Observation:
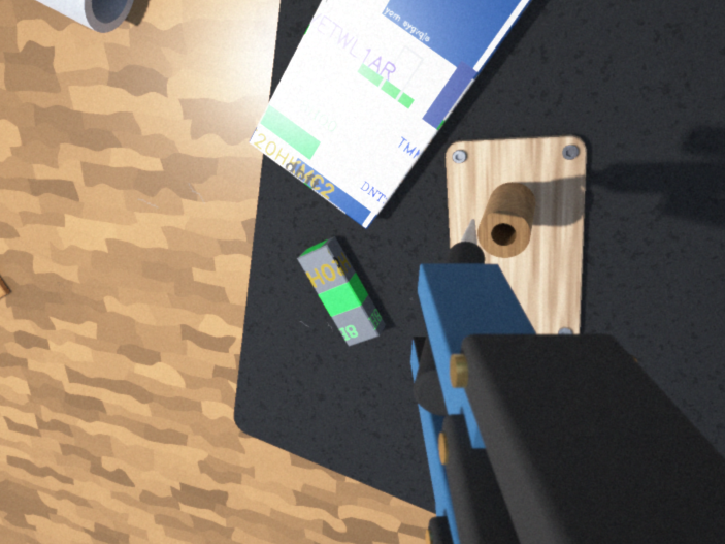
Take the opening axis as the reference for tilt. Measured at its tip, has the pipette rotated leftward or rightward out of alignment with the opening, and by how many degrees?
Leftward, 4°

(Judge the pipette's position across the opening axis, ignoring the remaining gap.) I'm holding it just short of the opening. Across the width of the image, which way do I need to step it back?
To the right.

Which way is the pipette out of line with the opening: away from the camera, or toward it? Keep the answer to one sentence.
It is out of line toward the camera.

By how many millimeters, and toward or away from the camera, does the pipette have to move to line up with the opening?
5.5 mm away from the camera.

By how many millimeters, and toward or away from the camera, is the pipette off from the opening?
5.5 mm toward the camera.
